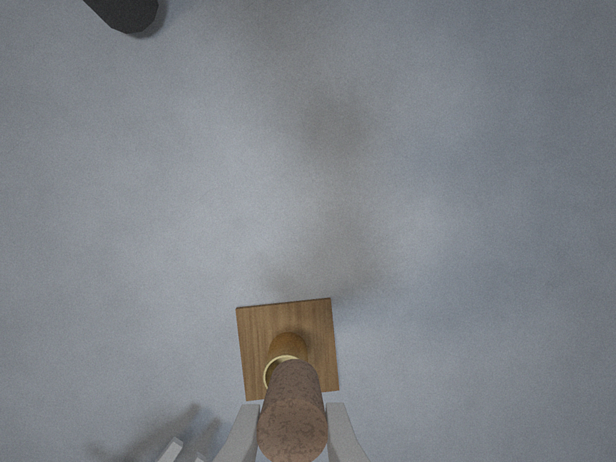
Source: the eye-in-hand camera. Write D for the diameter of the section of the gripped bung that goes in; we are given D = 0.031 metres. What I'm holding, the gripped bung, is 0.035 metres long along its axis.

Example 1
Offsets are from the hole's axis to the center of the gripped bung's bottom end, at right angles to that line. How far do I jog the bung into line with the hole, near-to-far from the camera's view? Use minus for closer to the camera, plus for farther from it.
+25.8 mm
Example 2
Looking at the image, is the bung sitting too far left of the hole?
No
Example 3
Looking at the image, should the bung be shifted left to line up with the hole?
Yes
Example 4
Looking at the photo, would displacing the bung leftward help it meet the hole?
Yes
